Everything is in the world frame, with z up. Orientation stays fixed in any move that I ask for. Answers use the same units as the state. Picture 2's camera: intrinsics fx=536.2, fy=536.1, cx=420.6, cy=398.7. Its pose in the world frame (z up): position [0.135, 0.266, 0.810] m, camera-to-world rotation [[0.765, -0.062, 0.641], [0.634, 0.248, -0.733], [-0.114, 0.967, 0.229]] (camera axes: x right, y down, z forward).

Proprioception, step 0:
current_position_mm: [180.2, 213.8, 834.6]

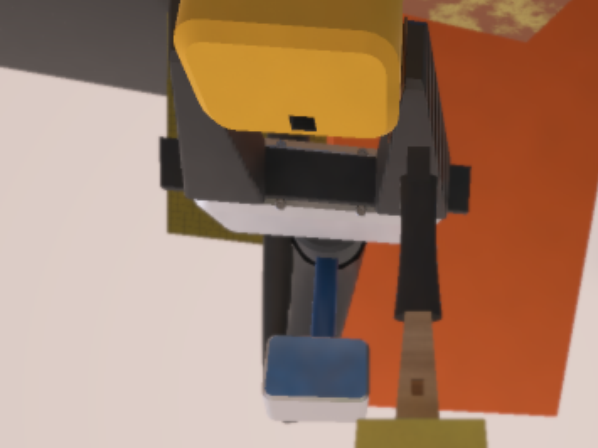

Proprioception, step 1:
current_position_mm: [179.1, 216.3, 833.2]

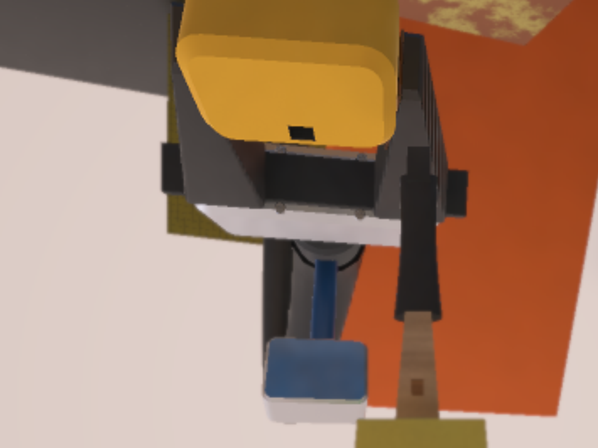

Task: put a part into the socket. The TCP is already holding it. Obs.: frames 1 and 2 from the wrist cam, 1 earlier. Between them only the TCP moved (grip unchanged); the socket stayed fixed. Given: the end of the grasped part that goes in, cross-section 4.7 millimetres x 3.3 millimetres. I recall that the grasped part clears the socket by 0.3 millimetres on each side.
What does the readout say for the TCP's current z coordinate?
833.2 mm
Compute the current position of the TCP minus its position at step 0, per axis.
[-1.1, 2.5, -1.4]
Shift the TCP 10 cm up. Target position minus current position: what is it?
[0.0, 0.0, 100.0]
